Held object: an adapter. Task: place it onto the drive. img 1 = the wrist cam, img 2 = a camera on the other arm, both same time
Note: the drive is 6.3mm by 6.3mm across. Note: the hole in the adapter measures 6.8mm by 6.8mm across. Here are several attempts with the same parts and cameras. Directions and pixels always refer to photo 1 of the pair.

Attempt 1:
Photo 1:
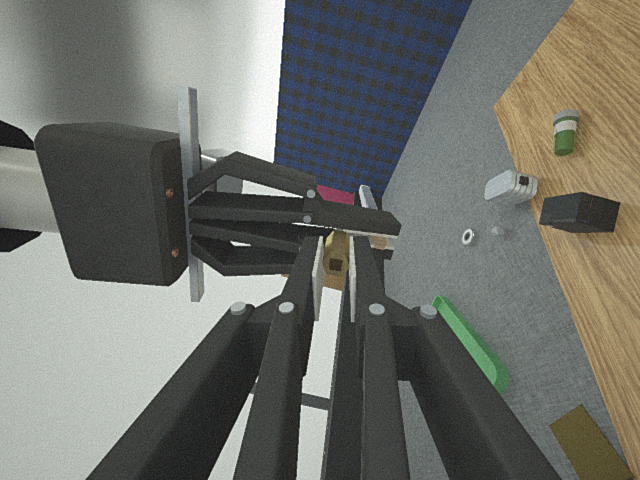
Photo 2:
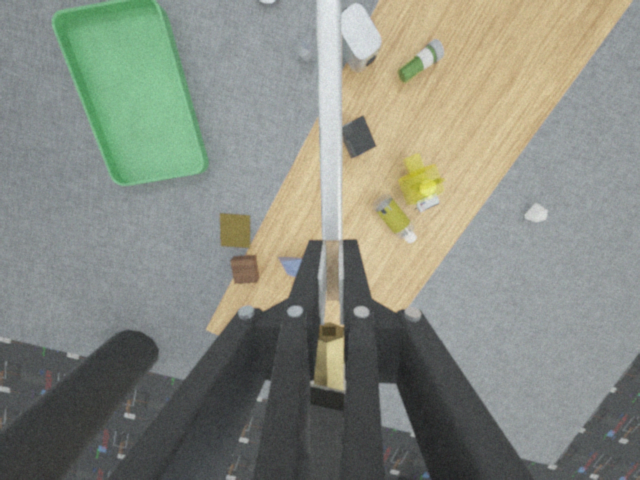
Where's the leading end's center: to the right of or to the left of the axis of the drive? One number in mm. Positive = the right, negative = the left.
-24.8

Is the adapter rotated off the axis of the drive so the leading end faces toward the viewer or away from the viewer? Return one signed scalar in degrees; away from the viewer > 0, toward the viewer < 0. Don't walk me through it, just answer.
0.6

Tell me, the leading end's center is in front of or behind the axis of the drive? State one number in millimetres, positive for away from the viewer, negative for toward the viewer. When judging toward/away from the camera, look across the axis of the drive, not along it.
-7.3

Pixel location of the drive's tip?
[380, 244]

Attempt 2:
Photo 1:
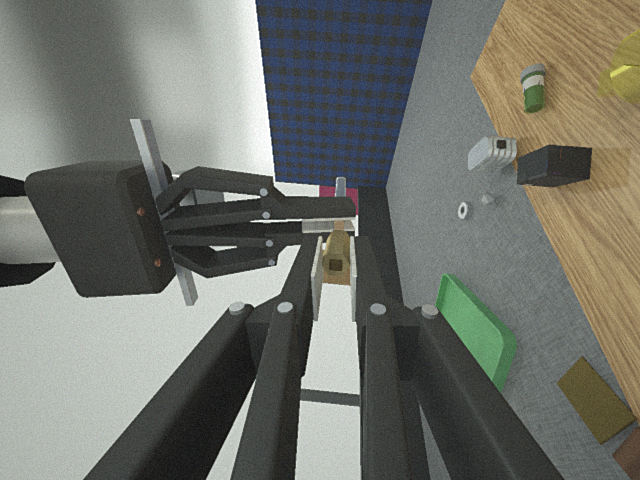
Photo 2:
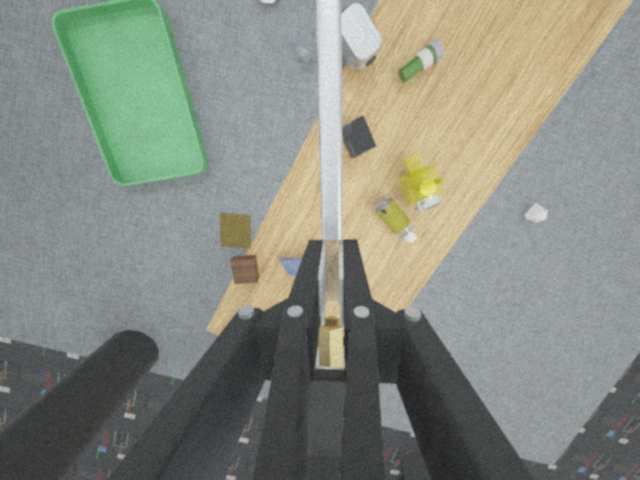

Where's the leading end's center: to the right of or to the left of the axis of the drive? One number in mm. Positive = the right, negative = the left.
0.2

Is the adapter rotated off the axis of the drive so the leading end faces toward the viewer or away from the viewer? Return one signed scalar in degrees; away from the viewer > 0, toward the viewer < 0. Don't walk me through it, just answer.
-0.1

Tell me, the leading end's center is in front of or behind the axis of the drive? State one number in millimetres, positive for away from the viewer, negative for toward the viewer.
1.6

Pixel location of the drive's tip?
[339, 227]

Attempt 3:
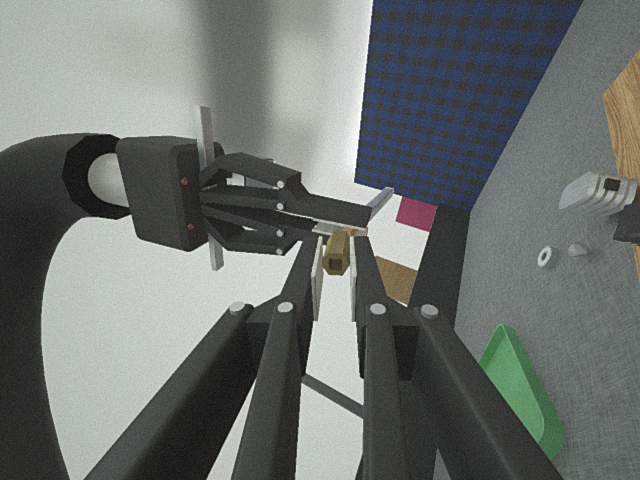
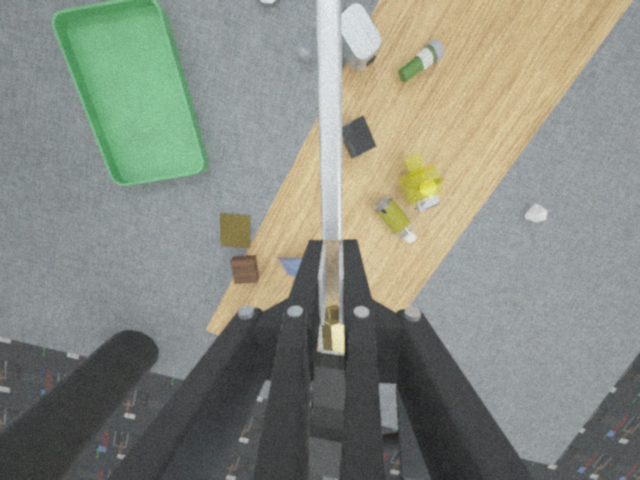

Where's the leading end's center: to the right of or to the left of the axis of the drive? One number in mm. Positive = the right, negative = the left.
0.0

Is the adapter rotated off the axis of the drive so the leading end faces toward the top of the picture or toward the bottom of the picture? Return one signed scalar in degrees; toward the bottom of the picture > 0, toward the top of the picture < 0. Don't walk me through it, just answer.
-1.2

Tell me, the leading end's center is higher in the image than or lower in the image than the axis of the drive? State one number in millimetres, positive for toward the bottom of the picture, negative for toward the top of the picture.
0.0

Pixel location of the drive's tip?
[345, 234]

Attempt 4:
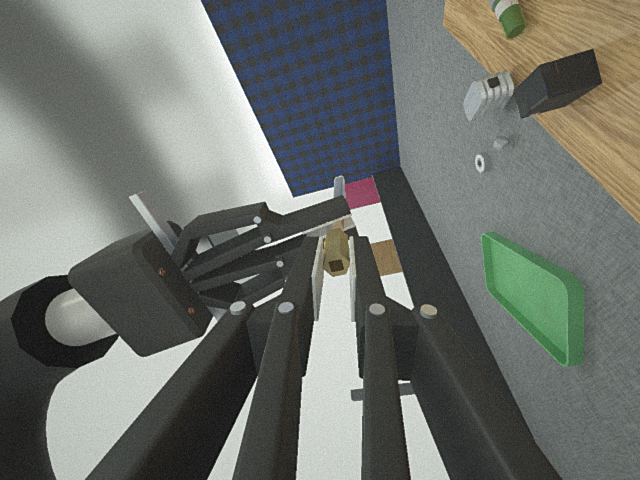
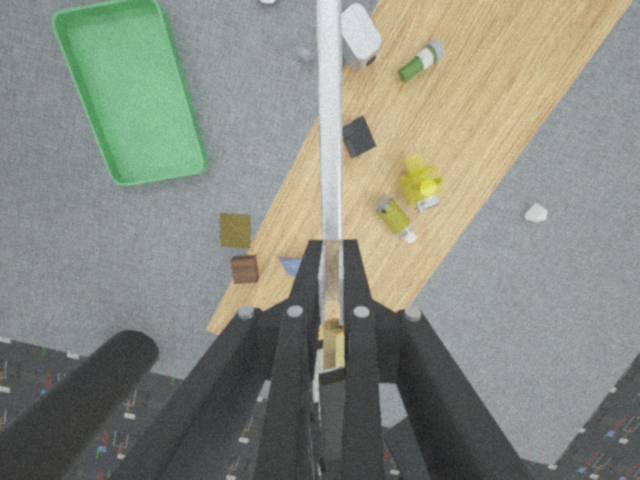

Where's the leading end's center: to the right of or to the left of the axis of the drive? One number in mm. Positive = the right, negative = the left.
-1.3

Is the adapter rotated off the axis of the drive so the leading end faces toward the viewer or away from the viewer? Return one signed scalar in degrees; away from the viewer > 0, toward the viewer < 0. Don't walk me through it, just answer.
-1.8

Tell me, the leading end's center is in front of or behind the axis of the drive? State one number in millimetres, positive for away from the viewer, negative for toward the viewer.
-0.6

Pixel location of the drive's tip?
[338, 228]
